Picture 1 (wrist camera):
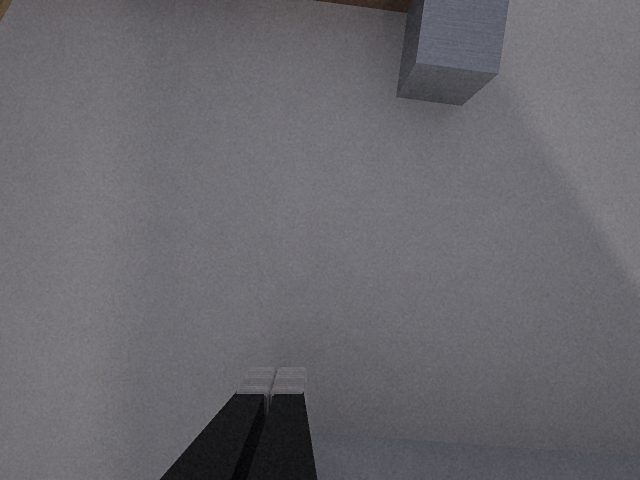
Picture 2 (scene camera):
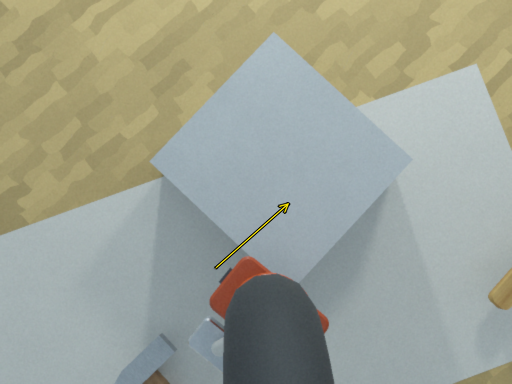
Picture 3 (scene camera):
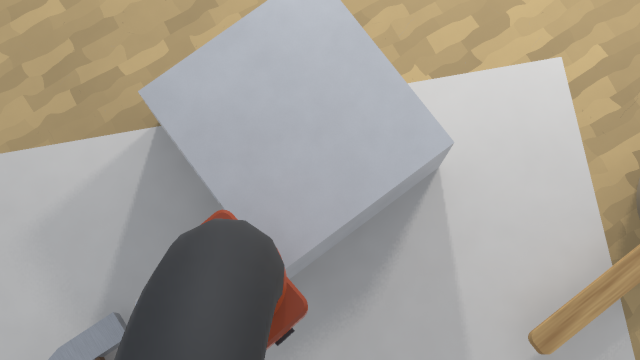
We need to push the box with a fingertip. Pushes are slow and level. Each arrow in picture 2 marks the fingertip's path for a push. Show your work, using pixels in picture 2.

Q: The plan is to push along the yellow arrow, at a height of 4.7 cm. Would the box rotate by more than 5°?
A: Center of mass: (279, 166)
Path: (216, 267) to (288, 204)
Looking along the push, its line passes 3.4 cm right of the center of mass.
Pushing on the right turns it counterclockwise.
Answer: Yes
